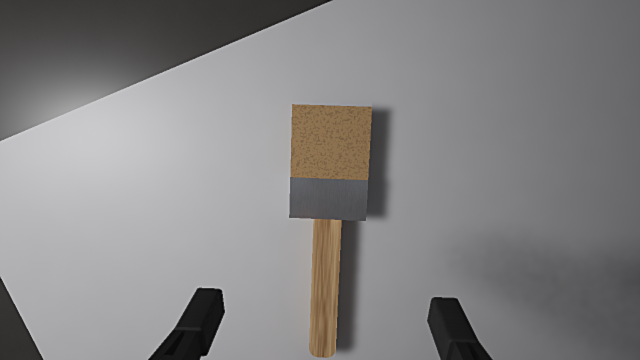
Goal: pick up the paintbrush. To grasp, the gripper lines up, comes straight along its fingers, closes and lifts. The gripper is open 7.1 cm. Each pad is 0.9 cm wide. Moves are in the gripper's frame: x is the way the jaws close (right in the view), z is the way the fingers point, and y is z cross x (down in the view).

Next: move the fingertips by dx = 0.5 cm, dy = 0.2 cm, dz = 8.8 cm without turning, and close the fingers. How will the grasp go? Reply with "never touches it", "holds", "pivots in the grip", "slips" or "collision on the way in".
never touches it
